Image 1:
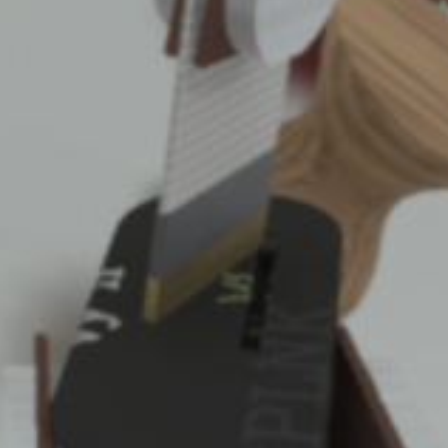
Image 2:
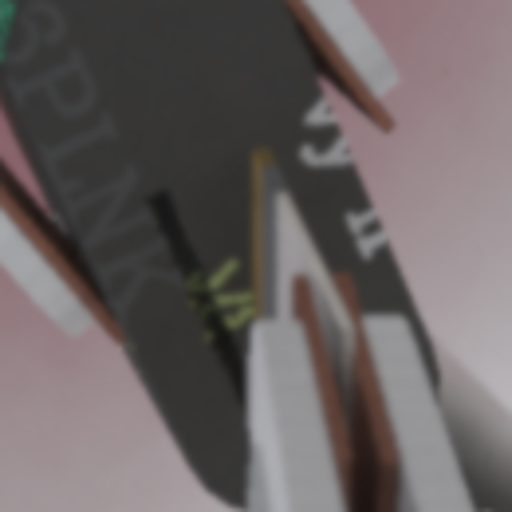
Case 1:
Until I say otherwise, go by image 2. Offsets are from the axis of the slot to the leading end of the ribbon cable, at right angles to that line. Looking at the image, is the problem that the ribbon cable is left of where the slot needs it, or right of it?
It's right of it.
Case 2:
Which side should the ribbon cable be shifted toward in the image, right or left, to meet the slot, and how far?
Left, 3.7 mm
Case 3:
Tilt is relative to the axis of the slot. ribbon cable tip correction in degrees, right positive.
-5
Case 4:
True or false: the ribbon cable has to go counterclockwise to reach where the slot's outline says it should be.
True.
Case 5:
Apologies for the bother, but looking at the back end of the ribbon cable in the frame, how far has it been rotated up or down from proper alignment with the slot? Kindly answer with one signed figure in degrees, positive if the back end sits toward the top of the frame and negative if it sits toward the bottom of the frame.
-6°
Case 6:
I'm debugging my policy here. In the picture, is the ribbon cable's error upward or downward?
Upward
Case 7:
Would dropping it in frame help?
Yes
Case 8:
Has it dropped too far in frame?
No
